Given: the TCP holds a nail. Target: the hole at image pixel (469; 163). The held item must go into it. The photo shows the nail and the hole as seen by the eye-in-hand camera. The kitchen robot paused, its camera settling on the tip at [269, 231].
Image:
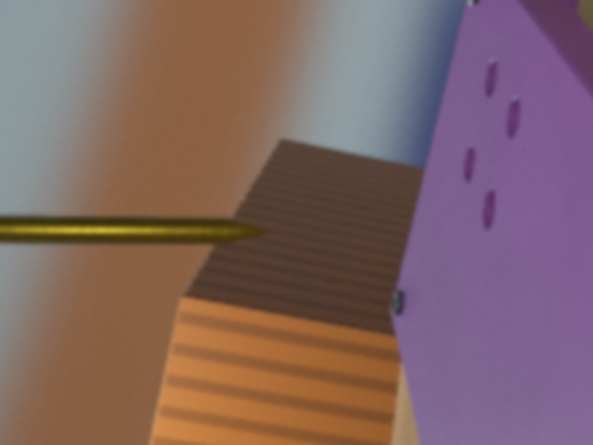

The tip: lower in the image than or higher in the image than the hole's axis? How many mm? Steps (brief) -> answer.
Tip at [269, 231], hole at [469, 163]
Gap along the axis ≈ 27.6 mm
Pushed straight in, it lands at [503, 250]
Its miss has a component of 83.2 px toward the bottom of the picture
Scale that way ≈ 7.82 px/mm
Offset = 83.2 / 7.82 = 10.6 mm
So: 10.6 mm lower

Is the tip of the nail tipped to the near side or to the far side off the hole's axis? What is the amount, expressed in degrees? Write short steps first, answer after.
If it were straight, the nail would be seen about 84° from end-on
It's seen about 87° from end-on
Its back end leans 87 - 84 = 3° to the far side, so its tip points to the near side
So: 3° to the near side

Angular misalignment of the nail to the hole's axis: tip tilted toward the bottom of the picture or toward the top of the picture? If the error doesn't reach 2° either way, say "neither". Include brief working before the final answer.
Tip at [269, 231]
20 mm back along its center line: [73, 230]
If it were straight, that would be at [74, 215]
The difference has a component of 15.1 px toward the bottom of the picture
At about 9.8 px/mm, that's 15.1 / 9.8 = 1.5 mm
Its back end leans asin(1.5 / 20) = 4° that way, so its tip points toward the top of the picture
So: Up

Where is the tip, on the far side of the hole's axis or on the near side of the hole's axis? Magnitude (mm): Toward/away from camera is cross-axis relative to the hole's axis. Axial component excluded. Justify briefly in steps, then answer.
Tip at [269, 231], hole at [469, 163]
Gap along the axis ≈ 27.6 mm
Pushed straight in, it lands at [503, 250]
Its miss has a component of 42.9 px to the near side
Scale that way ≈ 2.26 px/mm
Offset = 42.9 / 2.26 = 19.0 mm
So: 19.0 mm to the near side

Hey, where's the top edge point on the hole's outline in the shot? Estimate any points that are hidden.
[471, 145]

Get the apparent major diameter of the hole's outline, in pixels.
36

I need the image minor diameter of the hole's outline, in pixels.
10

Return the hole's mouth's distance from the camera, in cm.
14.7 cm

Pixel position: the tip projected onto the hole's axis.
[266, 140]
